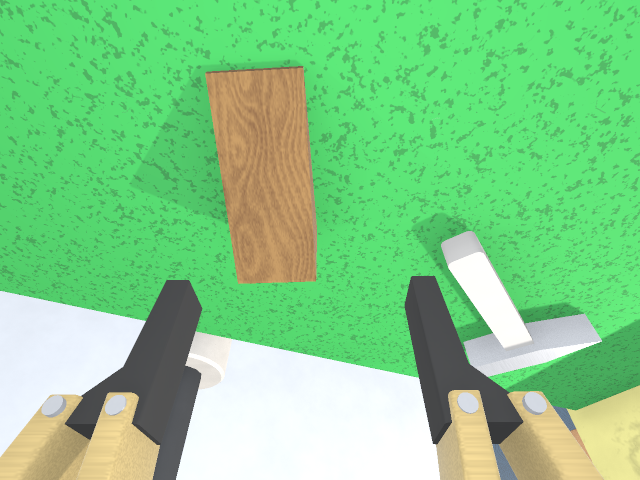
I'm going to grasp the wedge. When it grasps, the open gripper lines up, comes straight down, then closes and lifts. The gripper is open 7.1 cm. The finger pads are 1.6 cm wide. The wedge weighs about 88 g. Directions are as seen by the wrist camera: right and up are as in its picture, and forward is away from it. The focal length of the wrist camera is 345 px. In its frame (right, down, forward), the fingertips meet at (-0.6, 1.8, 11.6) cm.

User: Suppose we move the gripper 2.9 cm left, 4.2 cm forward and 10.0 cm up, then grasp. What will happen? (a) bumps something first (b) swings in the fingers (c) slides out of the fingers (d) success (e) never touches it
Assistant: e

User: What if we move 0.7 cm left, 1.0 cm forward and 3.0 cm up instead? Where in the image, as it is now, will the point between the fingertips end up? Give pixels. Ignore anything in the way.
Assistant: (284, 208)

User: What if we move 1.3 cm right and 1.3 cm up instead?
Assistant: (339, 254)

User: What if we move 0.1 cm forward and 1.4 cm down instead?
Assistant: (301, 334)

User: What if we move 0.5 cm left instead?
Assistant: (287, 293)
